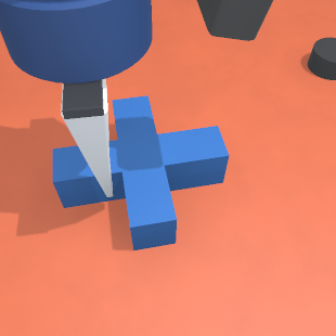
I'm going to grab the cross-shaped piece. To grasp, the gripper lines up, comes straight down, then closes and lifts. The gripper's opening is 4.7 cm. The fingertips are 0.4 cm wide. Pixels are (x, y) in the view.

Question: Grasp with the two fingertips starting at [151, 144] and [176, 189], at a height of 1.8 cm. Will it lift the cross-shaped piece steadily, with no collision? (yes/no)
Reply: no
